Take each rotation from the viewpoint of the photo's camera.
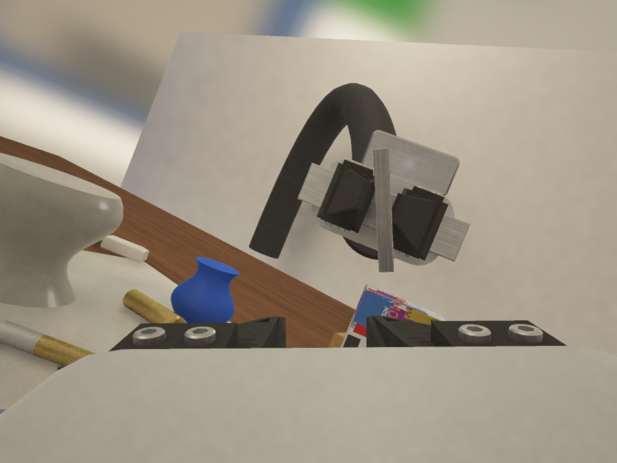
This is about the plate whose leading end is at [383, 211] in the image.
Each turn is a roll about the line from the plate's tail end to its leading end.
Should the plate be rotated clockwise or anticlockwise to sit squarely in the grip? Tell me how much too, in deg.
Clockwise, 25 degrees
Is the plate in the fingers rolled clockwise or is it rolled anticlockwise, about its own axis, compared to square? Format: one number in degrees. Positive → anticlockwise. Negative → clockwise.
+25
